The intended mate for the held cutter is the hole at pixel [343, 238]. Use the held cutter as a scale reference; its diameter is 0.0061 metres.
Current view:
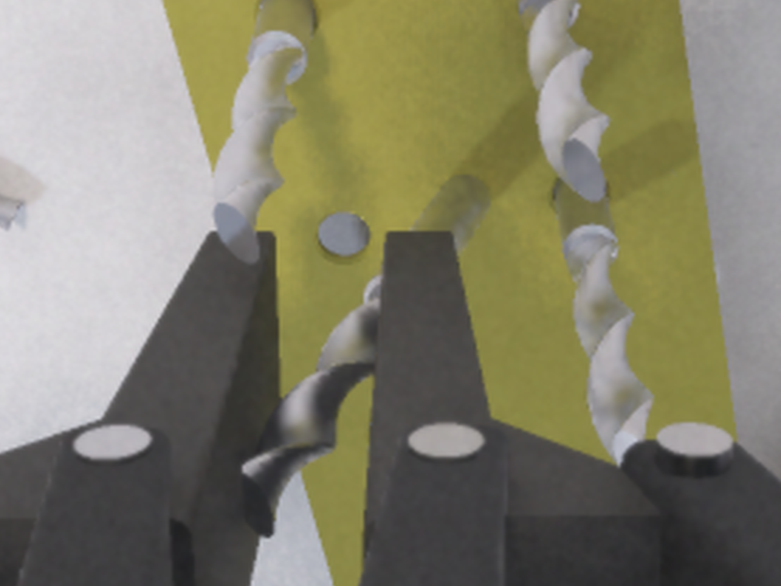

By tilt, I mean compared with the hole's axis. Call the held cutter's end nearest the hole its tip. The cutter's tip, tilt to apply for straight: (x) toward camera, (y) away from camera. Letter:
x

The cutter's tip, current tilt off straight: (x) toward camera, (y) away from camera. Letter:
y

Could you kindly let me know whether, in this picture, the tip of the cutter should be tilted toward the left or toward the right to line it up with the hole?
The tip should be tilted toward the left.

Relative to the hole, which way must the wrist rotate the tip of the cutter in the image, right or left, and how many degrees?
Left, 15 degrees

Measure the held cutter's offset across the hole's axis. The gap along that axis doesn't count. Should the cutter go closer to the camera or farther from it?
Farther

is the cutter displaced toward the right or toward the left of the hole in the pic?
toward the right

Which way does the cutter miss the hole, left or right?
right
